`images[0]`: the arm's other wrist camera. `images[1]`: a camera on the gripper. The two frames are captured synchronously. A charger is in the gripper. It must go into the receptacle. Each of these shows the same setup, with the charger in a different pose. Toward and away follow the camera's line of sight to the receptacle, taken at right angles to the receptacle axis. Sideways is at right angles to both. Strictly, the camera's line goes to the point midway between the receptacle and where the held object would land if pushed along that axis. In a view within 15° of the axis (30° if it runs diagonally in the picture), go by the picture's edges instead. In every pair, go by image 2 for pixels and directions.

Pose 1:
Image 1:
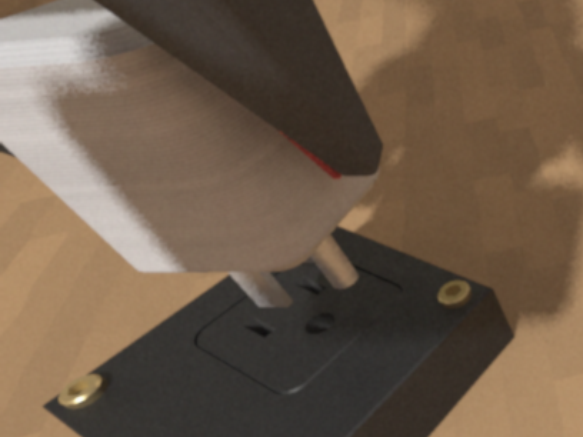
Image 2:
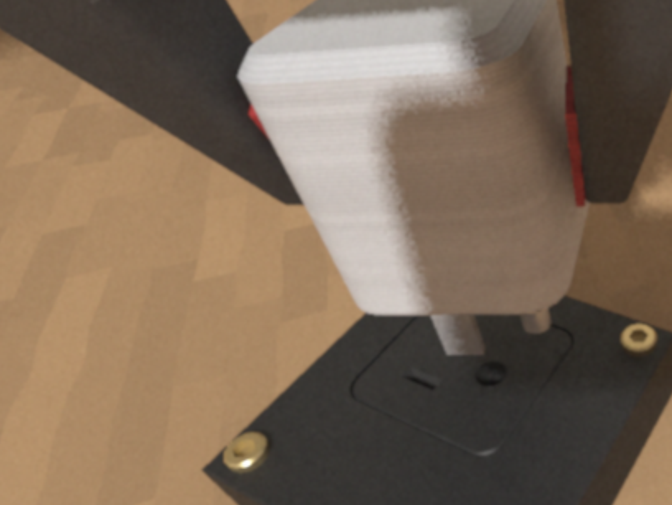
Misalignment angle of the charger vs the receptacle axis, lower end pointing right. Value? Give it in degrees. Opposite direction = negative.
2
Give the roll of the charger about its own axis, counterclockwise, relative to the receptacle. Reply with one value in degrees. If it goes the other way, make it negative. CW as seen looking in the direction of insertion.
22

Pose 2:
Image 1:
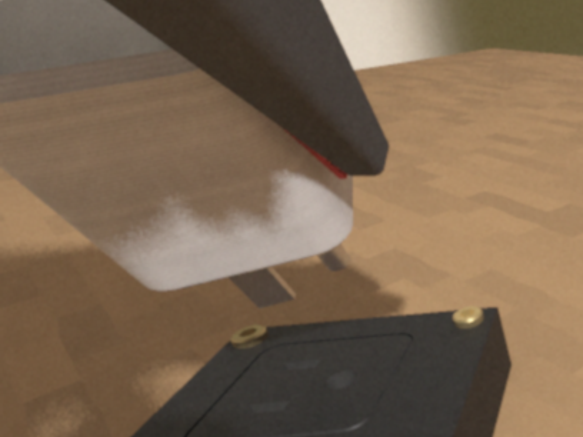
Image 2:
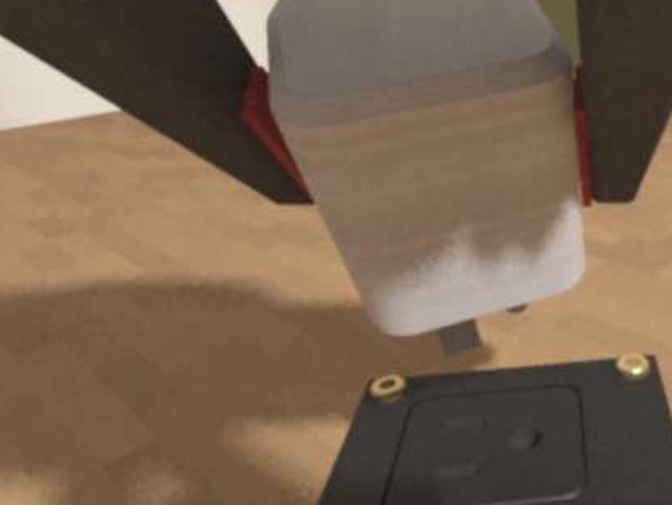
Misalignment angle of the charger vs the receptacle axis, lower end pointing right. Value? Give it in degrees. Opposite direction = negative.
3
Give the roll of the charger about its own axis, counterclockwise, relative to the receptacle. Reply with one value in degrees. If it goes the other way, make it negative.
15

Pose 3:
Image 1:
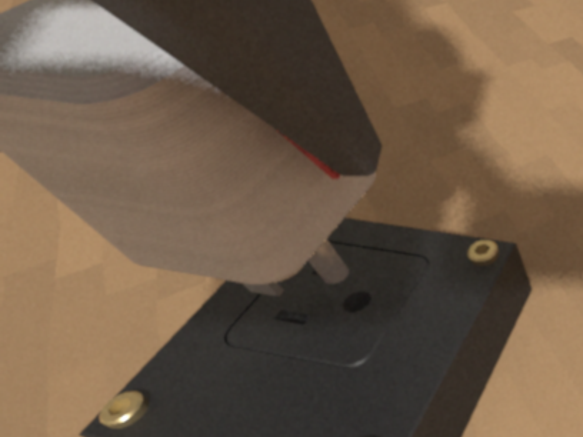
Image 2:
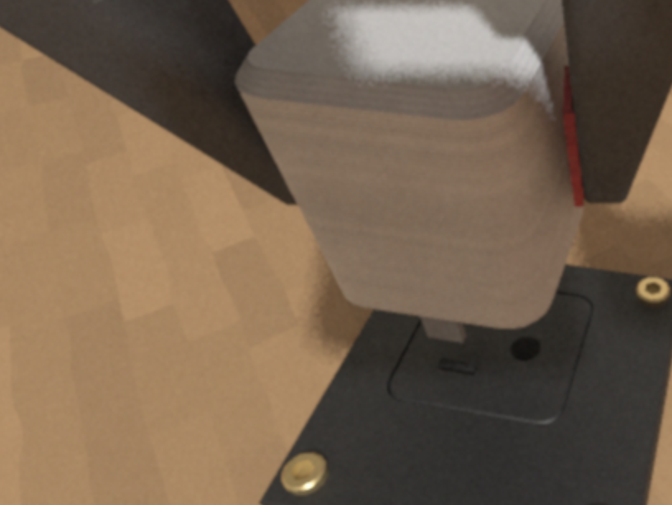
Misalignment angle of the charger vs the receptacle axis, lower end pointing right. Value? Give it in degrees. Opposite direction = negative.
0
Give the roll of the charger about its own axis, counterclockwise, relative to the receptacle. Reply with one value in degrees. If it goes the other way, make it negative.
0
